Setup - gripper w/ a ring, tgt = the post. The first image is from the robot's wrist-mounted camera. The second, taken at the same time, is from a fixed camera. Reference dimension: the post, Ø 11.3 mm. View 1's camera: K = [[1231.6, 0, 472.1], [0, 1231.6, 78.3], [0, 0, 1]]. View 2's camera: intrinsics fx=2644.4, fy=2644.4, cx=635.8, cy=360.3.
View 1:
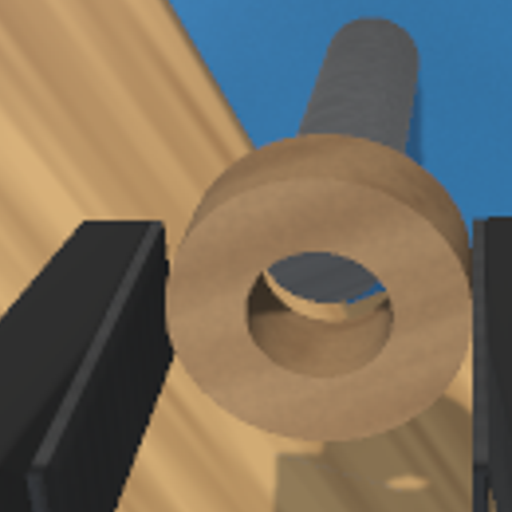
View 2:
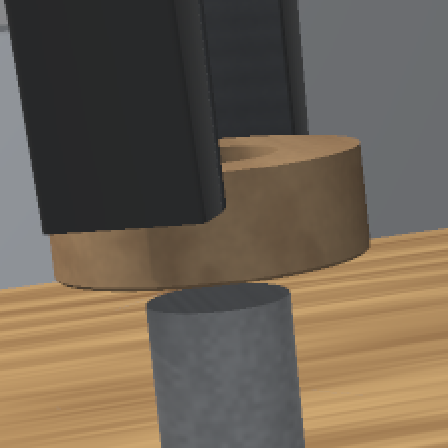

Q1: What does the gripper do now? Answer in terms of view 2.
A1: Move the ring 1.0 mm closer to the camera. Then guide it straight on.

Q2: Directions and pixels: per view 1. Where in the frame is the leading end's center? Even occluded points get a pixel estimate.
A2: (330, 262)

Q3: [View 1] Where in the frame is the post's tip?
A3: (323, 249)

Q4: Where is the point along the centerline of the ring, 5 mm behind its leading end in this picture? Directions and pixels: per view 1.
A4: (324, 293)

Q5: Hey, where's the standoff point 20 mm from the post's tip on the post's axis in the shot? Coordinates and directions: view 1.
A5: (286, 390)

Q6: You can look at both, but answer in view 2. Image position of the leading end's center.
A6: (213, 262)

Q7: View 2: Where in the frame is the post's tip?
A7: (218, 298)

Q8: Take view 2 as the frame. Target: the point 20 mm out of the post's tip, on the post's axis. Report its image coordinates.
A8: (192, 43)

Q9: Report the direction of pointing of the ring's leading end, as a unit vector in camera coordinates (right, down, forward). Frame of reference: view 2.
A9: [0.08, 0.98, 0.20]

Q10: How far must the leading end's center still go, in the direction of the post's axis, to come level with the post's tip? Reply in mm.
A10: 2.7 mm

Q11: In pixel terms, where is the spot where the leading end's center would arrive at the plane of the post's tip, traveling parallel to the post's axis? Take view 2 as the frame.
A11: (217, 295)

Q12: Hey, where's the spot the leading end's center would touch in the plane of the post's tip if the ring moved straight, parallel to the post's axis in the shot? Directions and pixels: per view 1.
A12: (334, 246)

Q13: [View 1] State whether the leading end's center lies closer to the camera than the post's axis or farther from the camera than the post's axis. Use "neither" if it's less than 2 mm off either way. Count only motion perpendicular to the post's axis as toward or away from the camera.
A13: neither
